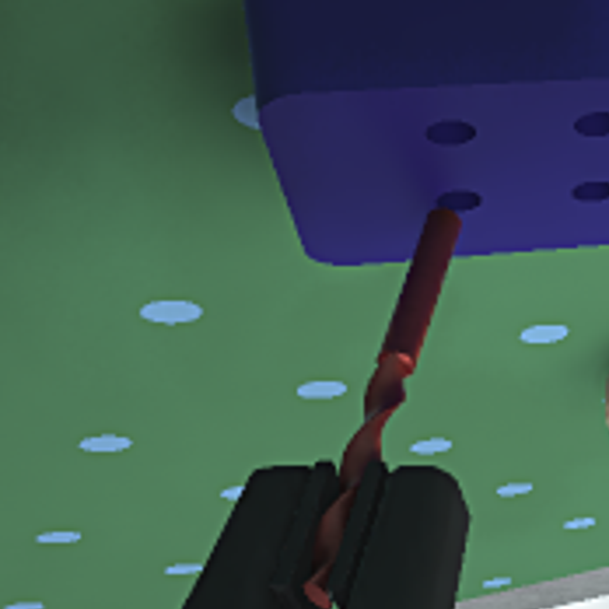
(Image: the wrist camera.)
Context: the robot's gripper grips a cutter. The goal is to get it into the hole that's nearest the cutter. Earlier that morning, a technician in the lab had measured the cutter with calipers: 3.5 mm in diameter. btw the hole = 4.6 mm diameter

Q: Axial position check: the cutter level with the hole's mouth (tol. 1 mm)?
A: Yes
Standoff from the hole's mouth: 0.9 mm
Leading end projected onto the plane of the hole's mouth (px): (444, 212)
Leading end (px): (445, 219)
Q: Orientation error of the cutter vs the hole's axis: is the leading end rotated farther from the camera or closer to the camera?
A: Farther
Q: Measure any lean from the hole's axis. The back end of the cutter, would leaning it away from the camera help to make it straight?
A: Yes
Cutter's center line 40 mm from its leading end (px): (346, 509)
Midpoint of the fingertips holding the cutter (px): (365, 489)
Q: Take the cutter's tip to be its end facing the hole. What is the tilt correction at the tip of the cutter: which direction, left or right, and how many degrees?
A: Left, 17°
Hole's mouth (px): (459, 201)
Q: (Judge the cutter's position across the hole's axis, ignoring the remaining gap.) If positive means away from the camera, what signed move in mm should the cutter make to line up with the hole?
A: -2.2 mm
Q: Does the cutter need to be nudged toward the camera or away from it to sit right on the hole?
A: Toward it
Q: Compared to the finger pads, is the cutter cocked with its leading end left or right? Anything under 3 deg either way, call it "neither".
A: neither
